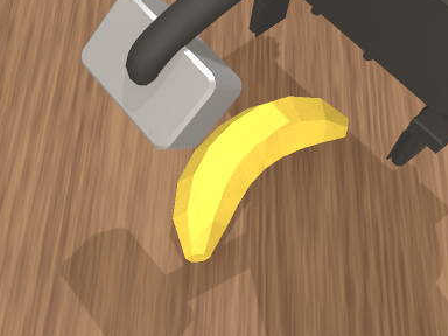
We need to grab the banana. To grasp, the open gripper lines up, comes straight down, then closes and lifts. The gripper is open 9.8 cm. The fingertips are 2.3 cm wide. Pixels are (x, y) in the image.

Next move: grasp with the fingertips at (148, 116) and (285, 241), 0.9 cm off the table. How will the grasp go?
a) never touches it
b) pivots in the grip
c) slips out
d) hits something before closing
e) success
e
